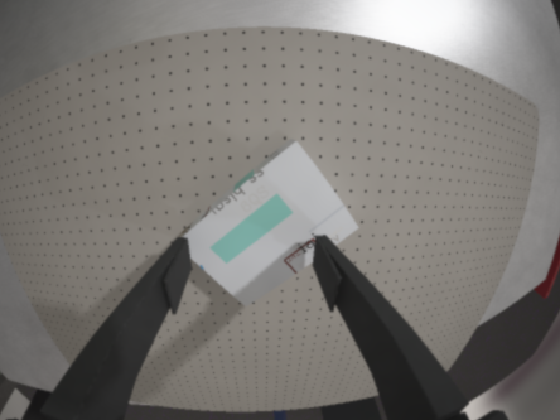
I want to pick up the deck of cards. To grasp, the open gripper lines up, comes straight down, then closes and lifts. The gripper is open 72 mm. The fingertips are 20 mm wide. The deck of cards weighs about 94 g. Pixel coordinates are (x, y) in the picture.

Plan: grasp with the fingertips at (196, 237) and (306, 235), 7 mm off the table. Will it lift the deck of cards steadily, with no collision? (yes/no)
no
